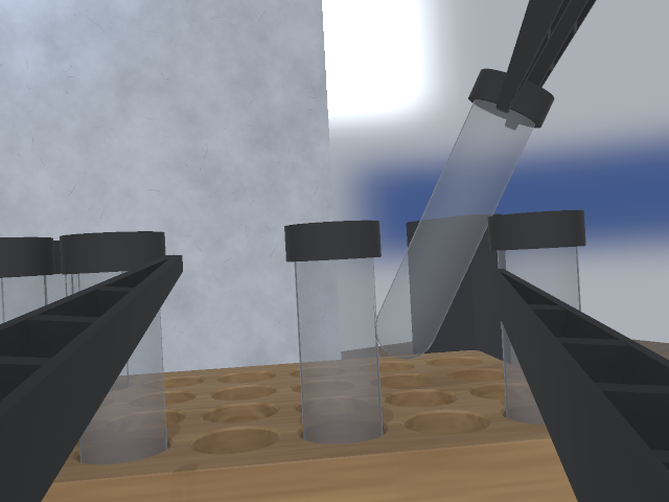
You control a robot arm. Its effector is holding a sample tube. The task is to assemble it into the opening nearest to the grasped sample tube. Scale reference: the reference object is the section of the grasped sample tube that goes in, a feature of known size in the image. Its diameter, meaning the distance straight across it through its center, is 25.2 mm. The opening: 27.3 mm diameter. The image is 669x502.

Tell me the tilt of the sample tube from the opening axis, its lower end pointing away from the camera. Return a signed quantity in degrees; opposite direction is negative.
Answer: 7
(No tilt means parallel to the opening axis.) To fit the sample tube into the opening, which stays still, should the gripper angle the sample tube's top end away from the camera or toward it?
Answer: Angle the top end 7 degrees away from the camera.
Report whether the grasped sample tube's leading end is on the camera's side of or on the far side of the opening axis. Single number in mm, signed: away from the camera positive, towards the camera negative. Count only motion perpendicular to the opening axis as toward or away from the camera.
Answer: -10
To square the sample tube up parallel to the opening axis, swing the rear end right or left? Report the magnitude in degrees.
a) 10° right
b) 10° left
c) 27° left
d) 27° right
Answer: c
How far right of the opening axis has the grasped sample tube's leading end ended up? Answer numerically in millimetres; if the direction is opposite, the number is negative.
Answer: -3
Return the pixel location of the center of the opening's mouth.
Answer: (401, 380)
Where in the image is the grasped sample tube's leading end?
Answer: (393, 354)
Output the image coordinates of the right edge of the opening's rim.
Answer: (433, 378)
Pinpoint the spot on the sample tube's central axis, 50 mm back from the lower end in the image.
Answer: (443, 245)
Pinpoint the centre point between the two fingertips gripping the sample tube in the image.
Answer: (506, 119)
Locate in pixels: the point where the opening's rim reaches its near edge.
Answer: (402, 386)
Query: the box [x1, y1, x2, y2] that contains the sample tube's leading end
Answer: [387, 351, 398, 357]
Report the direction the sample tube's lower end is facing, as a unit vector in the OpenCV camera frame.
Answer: [-0.39, 0.91, 0.15]
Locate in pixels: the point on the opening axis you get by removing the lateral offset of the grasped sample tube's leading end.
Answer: (399, 350)
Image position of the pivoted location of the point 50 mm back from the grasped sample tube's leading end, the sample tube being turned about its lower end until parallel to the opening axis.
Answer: (386, 234)
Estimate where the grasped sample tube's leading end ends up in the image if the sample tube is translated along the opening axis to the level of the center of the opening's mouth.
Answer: (394, 385)
